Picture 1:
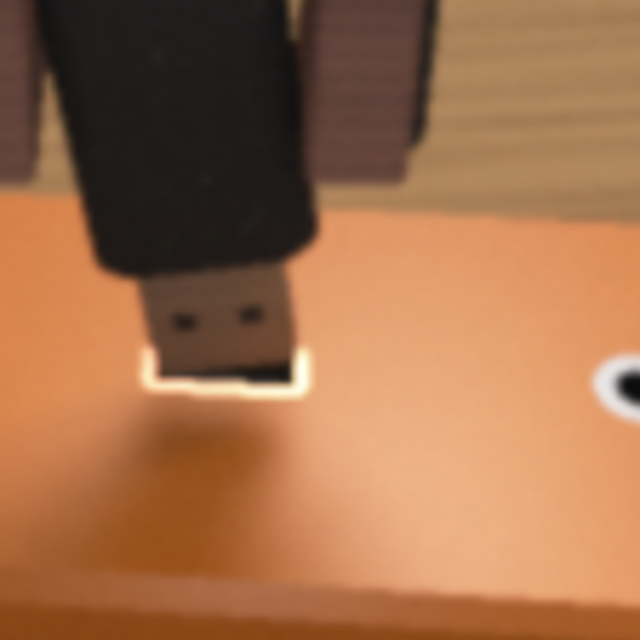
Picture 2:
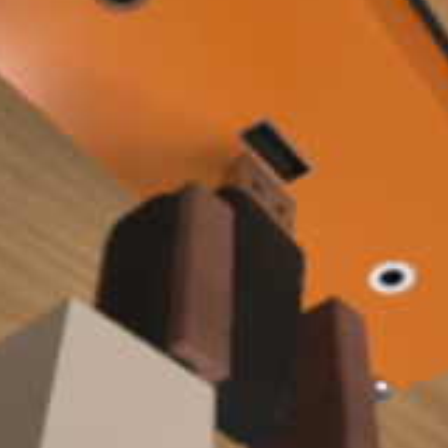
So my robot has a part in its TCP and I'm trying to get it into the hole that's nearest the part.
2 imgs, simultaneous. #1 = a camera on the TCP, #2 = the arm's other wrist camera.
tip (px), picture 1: [226, 350]
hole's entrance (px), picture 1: [225, 366]
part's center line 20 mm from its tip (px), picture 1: [191, 161]
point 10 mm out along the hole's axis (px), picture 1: [227, 278]
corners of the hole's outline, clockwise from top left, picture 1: [156, 343], [297, 350], [296, 390], [151, 382]
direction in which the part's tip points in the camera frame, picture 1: [0.15, 0.79, 0.59]
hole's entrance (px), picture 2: [276, 153]
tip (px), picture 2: [260, 183]
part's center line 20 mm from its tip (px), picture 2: [247, 269]
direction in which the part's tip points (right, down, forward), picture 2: [0.10, -0.61, 0.79]
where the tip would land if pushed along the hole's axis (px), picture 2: [260, 163]
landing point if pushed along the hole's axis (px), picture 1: [225, 392]
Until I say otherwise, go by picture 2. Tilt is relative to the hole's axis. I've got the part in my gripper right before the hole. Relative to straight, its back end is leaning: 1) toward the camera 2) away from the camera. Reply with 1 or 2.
1
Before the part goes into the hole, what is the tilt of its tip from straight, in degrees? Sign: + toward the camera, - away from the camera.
-7°
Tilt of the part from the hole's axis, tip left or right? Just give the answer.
right
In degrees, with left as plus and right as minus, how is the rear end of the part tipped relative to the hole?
+5°
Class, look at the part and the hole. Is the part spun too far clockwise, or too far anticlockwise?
anticlockwise
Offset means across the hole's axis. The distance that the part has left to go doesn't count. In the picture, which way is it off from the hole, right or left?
left
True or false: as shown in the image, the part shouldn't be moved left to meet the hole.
True
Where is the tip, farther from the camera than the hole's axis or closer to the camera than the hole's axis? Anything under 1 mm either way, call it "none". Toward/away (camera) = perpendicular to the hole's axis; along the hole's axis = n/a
farther
